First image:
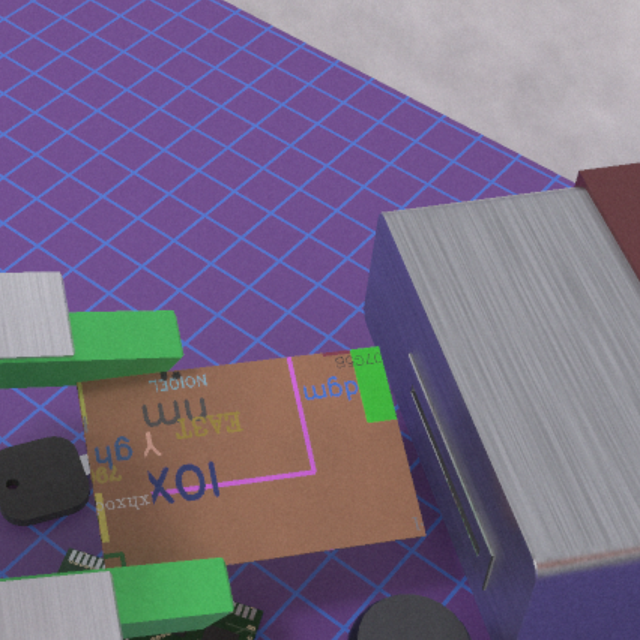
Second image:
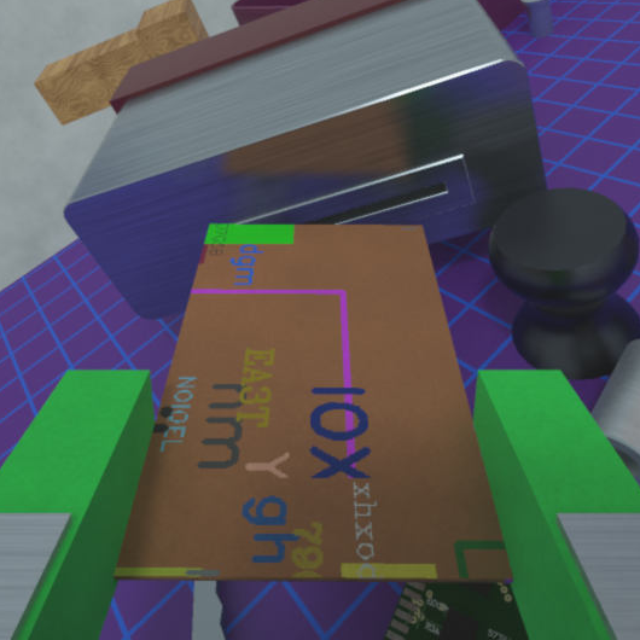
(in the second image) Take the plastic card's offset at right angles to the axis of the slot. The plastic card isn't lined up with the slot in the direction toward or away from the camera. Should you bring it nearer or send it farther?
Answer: Farther
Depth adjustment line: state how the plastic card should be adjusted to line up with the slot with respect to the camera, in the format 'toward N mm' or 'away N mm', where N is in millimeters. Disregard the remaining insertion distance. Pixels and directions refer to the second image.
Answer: away 5.8 mm
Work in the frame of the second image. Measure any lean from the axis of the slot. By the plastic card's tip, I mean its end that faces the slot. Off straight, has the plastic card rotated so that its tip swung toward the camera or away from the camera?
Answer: Away from the camera
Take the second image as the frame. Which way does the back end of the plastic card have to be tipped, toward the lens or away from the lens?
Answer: Away from the lens
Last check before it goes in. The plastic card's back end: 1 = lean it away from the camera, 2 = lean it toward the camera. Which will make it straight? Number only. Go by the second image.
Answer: 1
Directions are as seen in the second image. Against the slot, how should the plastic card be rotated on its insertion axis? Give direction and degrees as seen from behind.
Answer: Anticlockwise 20.2°
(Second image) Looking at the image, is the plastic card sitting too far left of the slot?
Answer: Yes
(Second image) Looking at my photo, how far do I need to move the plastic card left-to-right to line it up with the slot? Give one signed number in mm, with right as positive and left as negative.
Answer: +7.8 mm
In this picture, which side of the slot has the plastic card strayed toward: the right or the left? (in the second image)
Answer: It has strayed toward the left.
